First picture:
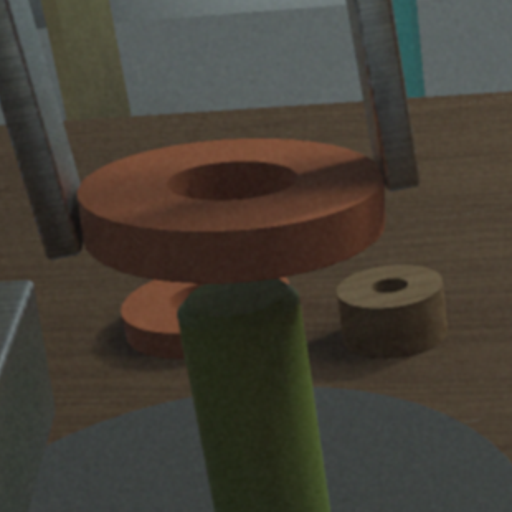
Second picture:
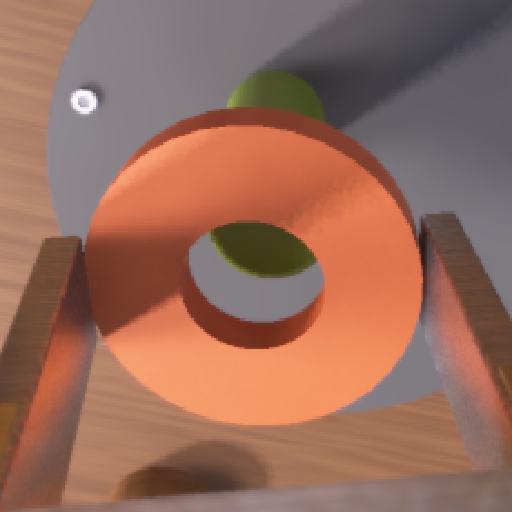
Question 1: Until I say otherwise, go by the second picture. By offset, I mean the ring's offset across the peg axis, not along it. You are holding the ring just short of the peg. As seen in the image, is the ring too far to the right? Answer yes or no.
No
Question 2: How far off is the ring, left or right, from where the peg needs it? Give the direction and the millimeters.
2 mm left
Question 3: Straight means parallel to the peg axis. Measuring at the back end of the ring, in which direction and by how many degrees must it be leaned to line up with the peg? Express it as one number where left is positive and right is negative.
-5°
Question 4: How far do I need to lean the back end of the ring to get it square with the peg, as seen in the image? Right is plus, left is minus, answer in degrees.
5°
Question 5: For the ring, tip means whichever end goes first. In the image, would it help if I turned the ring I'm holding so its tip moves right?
No
